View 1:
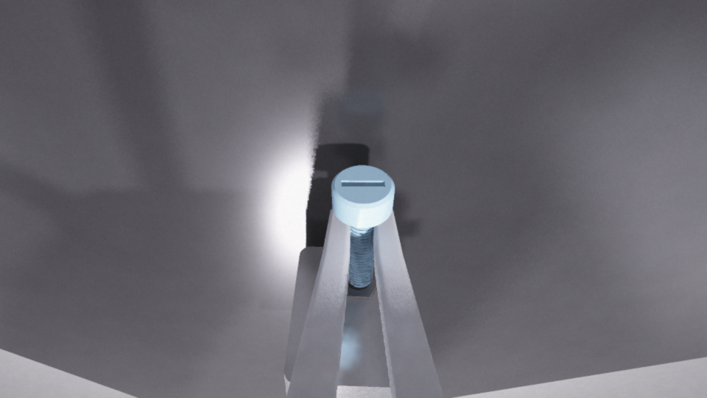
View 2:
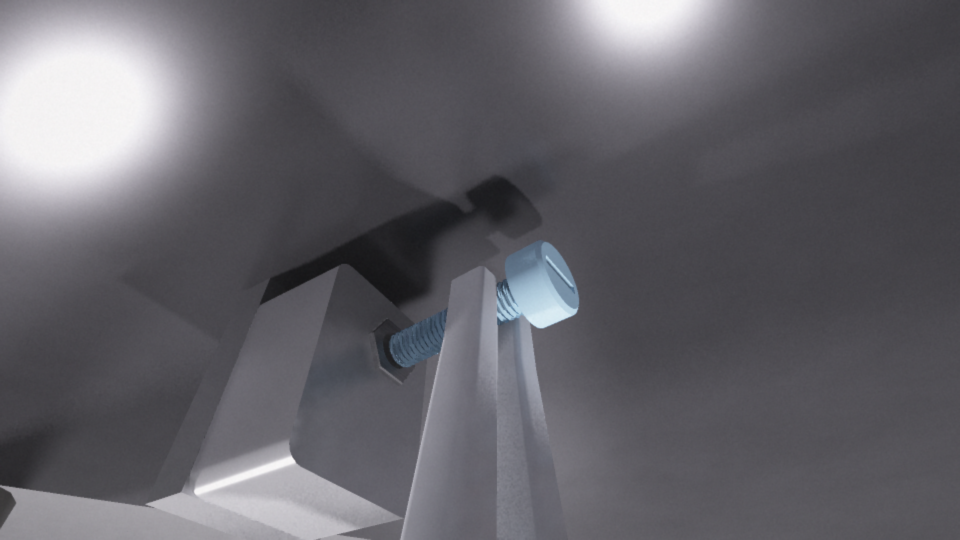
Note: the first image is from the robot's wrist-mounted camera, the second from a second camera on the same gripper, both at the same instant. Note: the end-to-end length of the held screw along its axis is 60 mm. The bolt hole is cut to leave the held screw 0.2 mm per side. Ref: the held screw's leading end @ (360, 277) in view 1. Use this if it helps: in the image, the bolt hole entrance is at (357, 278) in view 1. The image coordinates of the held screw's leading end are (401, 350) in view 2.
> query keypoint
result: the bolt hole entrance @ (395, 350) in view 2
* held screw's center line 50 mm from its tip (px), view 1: (362, 202)
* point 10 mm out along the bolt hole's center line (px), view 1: (359, 266)
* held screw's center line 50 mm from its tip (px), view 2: (530, 289)
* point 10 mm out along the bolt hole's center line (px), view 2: (420, 340)
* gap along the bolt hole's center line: 1.6 mm
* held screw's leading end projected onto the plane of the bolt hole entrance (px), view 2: (397, 352)
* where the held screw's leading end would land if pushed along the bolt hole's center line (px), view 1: (359, 279)
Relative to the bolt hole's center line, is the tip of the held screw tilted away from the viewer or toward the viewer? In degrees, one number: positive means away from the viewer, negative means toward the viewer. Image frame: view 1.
1
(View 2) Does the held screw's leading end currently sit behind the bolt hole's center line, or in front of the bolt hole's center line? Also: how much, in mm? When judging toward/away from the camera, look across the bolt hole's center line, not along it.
behind, 0.6 mm
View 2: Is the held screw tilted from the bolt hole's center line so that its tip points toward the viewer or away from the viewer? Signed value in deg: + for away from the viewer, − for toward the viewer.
4
